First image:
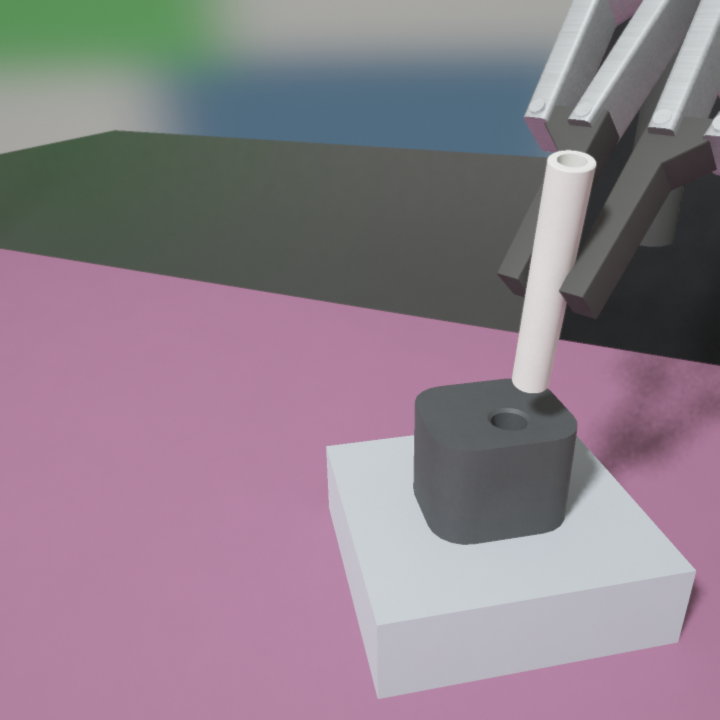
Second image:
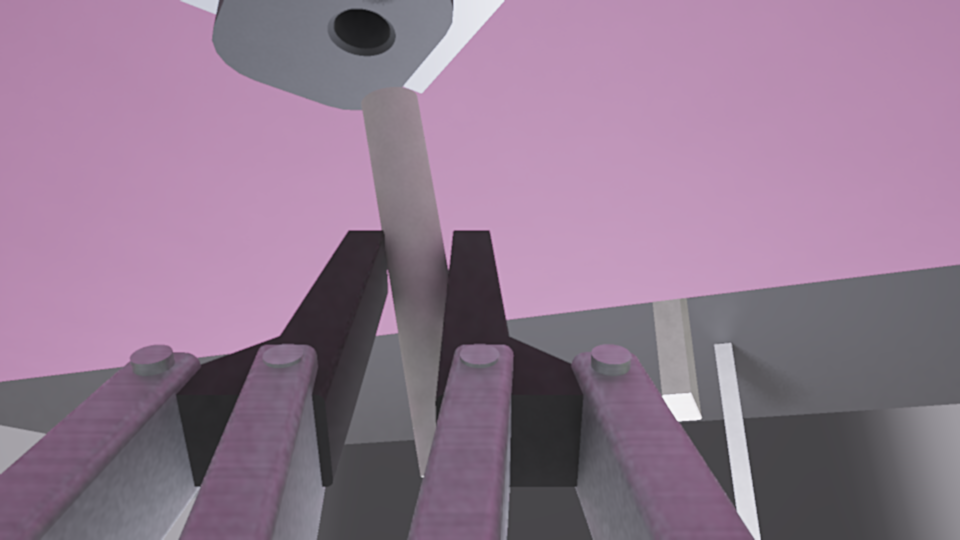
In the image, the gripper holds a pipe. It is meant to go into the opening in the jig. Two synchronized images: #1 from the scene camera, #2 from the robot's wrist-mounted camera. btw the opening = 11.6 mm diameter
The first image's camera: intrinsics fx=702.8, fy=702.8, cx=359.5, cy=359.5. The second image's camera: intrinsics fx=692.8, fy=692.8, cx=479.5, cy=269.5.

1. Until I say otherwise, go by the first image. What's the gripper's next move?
Swing the pipe's rear end 3° left and 15° away from the camera, pivoting on its leading end. Move the pipe 5 mm left and 4 mm away from the camera. Then guide it straight in.
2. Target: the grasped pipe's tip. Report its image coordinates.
(530, 380)
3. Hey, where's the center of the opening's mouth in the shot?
(509, 418)
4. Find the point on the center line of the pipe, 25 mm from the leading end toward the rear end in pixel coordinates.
(542, 314)
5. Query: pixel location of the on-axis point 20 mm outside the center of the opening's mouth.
(514, 362)
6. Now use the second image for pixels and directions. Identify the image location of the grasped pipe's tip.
(389, 101)
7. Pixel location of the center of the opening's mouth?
(361, 33)
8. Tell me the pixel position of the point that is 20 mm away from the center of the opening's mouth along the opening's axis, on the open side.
(354, 114)
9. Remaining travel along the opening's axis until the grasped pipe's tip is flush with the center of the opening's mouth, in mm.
16 mm
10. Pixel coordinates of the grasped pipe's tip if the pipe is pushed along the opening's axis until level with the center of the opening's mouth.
(393, 34)
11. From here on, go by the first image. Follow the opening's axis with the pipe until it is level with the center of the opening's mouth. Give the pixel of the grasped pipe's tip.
(525, 427)
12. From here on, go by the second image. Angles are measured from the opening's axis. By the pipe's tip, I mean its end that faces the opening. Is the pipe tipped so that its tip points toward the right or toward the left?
Its tip points toward the left.
